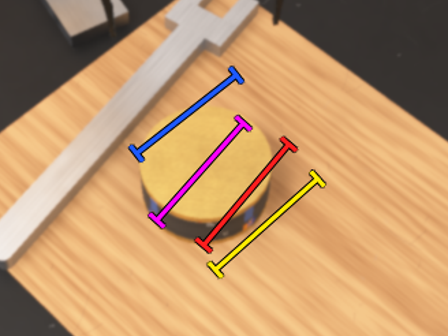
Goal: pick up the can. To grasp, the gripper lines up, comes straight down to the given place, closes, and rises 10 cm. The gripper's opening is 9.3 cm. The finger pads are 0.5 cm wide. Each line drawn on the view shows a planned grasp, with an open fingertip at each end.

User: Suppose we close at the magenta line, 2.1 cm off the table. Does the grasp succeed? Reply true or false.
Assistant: true
